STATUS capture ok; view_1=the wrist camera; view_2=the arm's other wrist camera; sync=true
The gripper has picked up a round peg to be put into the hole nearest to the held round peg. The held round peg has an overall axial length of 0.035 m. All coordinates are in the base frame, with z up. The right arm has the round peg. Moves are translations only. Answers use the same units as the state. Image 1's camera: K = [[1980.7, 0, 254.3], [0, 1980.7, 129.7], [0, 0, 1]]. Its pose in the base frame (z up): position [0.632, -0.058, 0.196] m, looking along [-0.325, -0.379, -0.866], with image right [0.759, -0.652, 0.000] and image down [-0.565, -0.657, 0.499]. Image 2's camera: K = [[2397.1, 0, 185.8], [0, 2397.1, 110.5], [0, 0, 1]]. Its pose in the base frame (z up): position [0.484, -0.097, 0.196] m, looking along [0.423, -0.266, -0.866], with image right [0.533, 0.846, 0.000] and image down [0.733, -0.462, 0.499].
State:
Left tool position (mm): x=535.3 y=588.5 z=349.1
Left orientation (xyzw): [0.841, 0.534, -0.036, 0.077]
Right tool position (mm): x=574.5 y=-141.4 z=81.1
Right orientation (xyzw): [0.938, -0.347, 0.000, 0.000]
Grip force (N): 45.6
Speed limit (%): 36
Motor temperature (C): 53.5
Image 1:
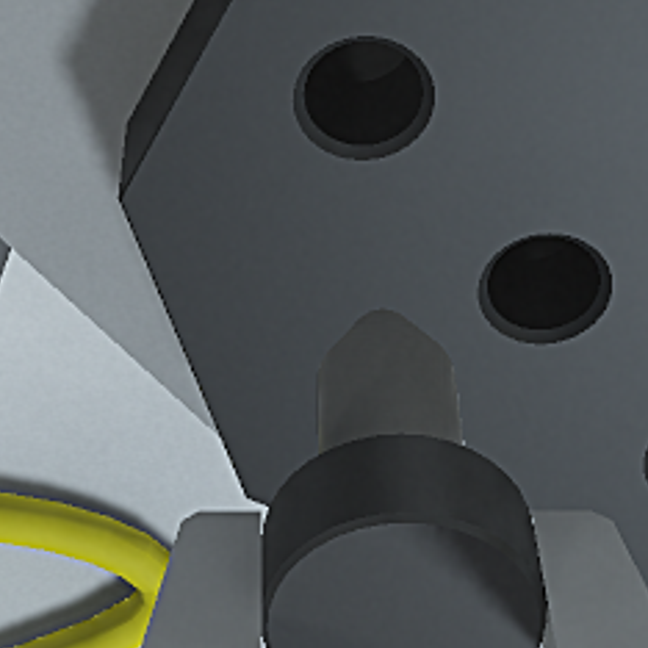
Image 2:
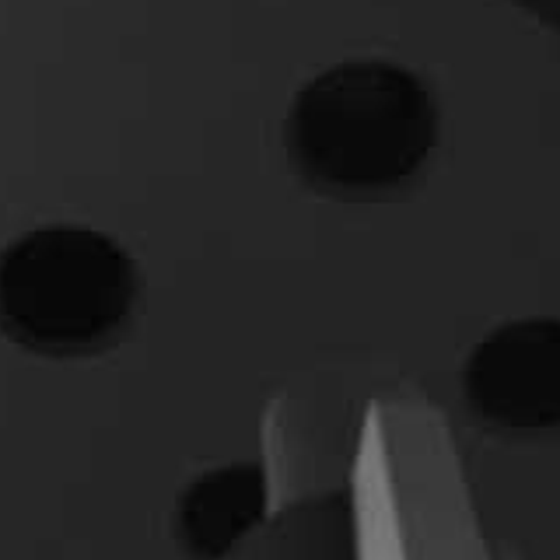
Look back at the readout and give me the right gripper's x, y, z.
x=574.5 y=-141.4 z=81.1

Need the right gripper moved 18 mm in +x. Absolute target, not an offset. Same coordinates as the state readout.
x=592.5 y=-141.4 z=81.1

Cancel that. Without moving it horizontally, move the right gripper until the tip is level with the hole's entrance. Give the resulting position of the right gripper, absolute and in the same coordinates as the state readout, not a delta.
x=574.5 y=-141.4 z=47.1
